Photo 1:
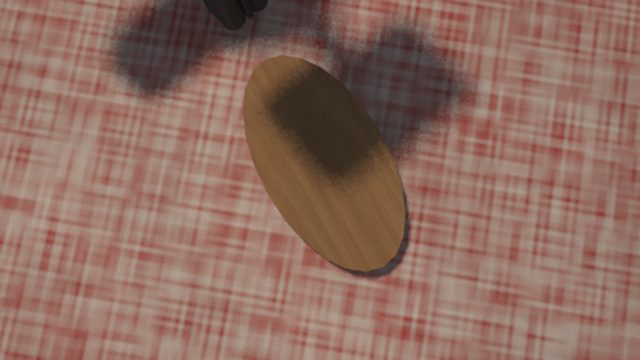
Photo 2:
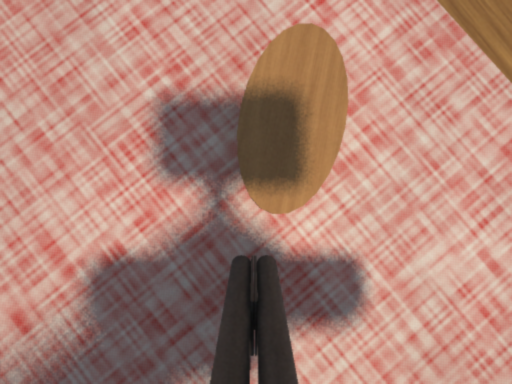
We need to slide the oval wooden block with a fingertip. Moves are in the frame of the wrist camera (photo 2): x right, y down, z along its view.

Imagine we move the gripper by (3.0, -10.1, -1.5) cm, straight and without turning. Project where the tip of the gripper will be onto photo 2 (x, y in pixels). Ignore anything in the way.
(322, 52)

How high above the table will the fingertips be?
2.8 cm

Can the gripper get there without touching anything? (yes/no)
no

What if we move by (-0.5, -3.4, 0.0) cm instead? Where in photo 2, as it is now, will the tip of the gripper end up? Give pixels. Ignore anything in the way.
(242, 206)
